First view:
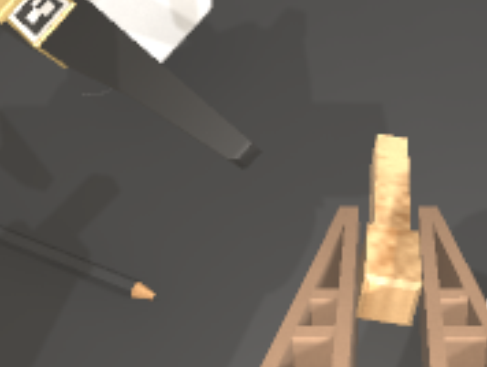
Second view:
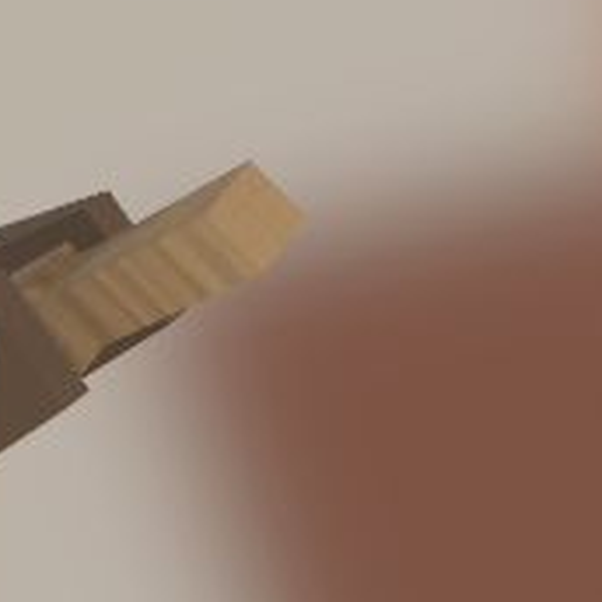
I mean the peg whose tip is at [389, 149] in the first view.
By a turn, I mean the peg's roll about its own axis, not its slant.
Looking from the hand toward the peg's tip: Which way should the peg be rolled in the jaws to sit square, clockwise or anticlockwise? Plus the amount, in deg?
11° anticlockwise

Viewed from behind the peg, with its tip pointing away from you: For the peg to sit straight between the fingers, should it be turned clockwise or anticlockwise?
anticlockwise

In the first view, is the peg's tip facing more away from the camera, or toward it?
away

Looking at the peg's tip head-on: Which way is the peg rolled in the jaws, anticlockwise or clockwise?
anticlockwise
